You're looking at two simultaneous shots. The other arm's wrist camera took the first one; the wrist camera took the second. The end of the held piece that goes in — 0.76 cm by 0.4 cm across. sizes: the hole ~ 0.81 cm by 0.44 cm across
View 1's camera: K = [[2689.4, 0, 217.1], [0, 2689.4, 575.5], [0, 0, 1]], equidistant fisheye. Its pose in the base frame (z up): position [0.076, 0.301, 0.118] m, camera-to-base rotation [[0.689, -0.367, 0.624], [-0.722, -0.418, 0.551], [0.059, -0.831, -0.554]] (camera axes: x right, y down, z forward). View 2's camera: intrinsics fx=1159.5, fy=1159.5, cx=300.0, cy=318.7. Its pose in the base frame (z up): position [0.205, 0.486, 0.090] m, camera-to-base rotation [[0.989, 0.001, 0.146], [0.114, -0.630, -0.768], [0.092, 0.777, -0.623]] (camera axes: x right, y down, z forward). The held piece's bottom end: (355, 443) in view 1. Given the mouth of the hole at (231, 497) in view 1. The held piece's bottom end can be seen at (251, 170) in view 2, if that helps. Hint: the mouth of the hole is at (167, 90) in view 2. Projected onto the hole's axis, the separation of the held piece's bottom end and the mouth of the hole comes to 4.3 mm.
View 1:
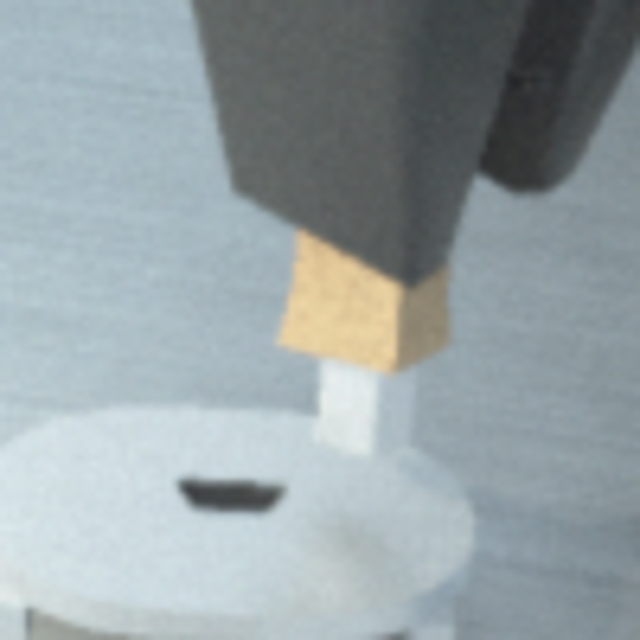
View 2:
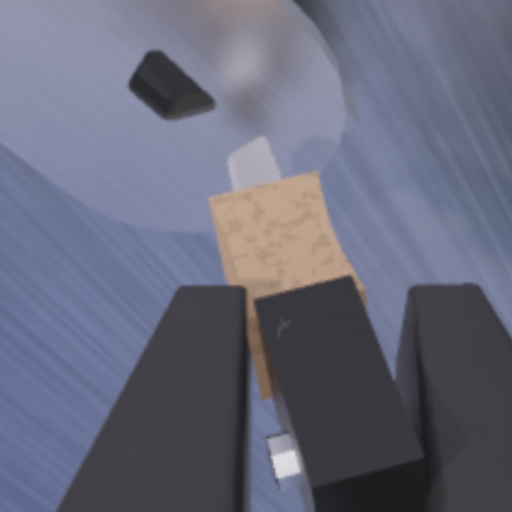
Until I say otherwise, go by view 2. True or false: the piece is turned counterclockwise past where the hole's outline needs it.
False
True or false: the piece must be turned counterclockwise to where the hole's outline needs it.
True
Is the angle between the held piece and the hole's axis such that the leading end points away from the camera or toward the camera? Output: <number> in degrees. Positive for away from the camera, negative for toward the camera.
5.3
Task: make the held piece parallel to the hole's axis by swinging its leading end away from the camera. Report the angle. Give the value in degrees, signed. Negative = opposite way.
-5.3
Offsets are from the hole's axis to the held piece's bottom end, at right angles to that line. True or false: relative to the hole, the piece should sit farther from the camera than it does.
False
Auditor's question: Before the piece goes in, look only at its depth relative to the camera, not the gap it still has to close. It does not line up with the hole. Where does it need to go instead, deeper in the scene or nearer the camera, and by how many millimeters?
Nearer the camera, 6.3 mm
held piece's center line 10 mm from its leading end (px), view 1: (368, 321)
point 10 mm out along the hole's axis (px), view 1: (239, 385)
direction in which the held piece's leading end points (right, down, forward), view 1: [-0.08, 0.91, 0.40]
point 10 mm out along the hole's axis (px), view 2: (170, 167)
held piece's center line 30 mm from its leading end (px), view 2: (335, 415)
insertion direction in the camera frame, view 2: [-0.09, -0.78, 0.62]
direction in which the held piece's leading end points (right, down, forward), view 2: [-0.24, -0.70, 0.67]
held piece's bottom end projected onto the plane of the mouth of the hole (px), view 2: (248, 138)
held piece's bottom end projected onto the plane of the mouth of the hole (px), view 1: (350, 491)
